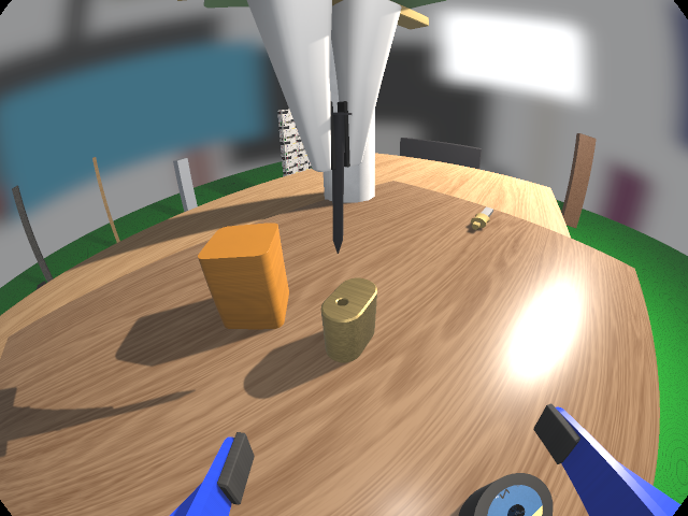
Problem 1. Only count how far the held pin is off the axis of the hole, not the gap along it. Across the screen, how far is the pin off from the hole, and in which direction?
1.2 mm to the left
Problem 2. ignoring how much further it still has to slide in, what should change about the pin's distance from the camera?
make it closer
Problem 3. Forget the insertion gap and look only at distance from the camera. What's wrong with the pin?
Too far from the camera.
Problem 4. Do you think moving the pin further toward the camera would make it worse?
No
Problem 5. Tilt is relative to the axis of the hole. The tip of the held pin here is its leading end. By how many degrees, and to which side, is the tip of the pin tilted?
2° to the left
